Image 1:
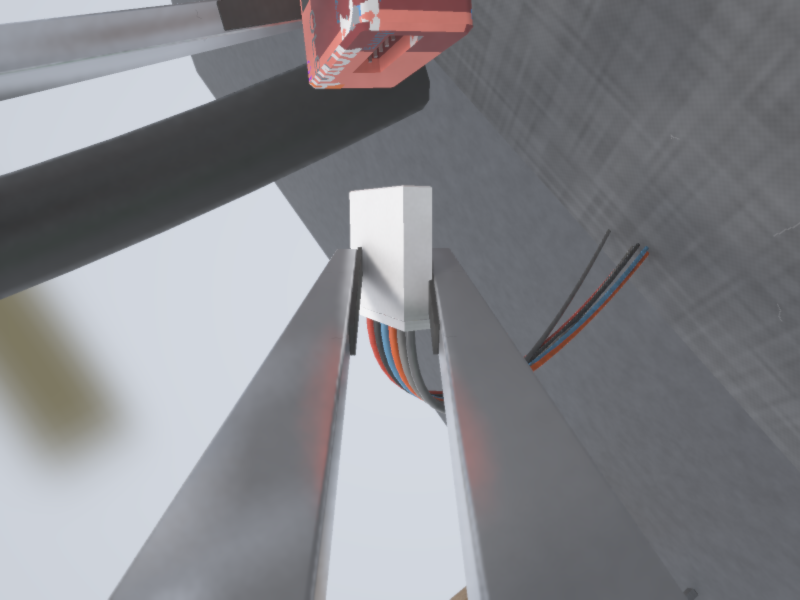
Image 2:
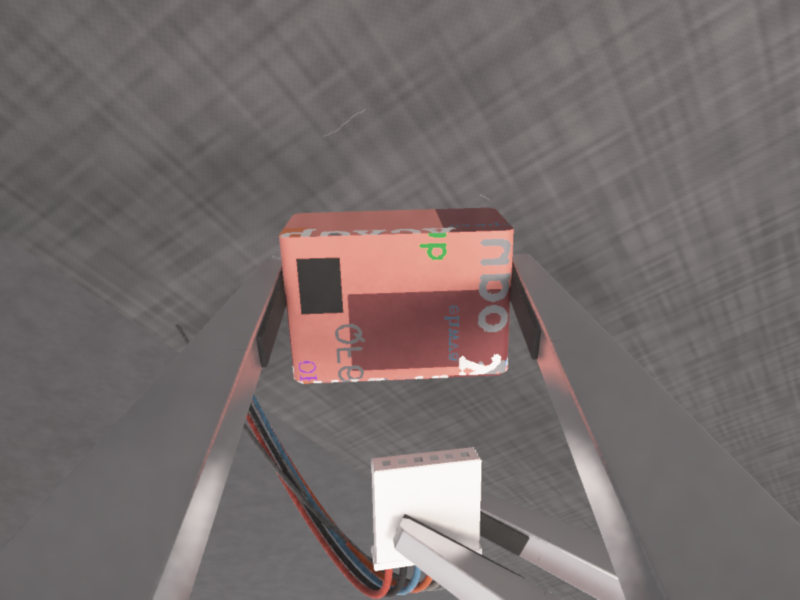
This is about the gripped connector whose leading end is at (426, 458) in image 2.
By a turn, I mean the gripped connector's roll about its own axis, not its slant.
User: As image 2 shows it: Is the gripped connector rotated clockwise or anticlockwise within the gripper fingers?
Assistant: anticlockwise
